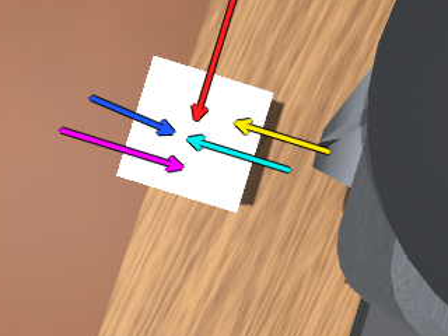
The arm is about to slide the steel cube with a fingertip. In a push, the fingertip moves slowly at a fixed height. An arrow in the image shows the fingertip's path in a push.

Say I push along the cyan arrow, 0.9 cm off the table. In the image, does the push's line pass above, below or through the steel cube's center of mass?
Through it

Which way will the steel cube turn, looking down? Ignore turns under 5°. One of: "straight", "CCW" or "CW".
straight
